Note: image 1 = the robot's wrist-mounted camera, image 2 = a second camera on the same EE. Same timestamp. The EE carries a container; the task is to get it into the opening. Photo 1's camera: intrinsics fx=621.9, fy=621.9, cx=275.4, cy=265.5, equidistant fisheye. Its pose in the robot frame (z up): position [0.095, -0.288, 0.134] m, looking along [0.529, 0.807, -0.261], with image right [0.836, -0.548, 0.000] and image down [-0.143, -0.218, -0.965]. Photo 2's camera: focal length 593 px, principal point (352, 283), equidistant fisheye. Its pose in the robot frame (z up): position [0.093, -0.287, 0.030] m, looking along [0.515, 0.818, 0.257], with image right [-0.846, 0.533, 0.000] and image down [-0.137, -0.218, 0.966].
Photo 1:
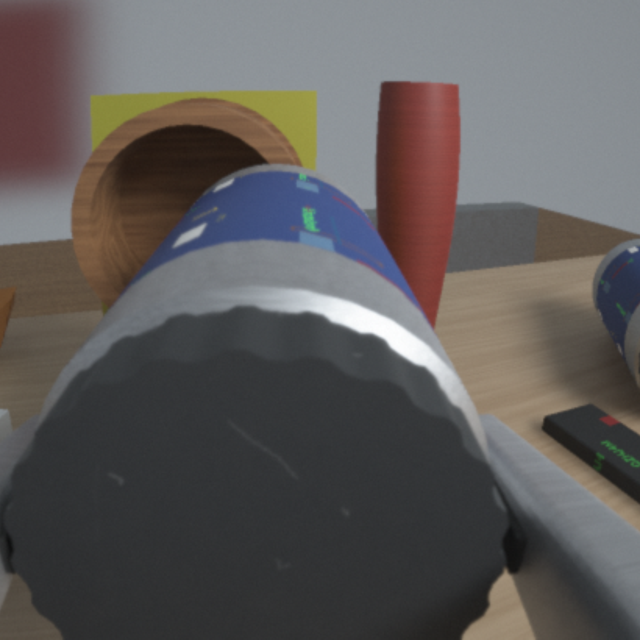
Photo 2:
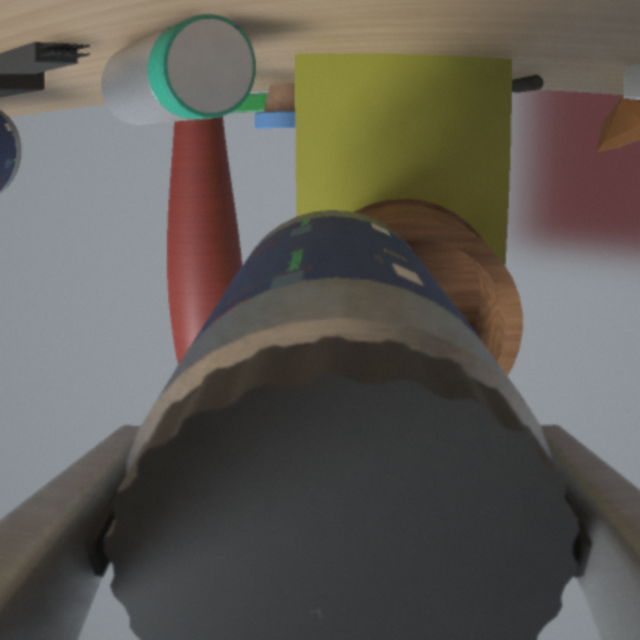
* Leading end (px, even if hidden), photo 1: (277, 265)
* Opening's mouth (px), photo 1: (188, 227)
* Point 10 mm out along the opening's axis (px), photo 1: (184, 234)
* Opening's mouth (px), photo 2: (414, 332)
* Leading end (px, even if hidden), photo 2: (332, 305)
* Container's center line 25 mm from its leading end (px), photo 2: (333, 330)
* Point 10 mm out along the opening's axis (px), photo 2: (417, 343)
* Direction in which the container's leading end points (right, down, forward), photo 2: [-0.04, -0.24, 0.97]
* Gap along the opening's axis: 4.5 mm
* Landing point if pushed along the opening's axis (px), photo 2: (332, 301)
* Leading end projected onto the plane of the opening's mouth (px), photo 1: (276, 261)
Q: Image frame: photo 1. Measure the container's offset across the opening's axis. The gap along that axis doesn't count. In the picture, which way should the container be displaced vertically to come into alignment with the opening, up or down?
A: Up
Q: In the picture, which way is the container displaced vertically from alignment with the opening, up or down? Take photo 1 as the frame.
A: Down
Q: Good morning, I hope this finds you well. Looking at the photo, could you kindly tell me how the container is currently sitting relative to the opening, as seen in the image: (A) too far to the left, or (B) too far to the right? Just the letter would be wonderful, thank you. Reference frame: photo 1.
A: B
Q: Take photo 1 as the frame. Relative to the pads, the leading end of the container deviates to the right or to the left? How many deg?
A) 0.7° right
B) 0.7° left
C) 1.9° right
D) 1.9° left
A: C
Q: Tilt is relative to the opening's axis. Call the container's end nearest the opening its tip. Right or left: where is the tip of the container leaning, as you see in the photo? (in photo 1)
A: right
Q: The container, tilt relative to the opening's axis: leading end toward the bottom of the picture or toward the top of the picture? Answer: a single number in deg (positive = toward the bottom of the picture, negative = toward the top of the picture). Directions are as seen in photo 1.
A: -1.2
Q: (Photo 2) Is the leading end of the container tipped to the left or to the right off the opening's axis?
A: Left
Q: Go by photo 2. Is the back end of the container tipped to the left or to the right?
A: right
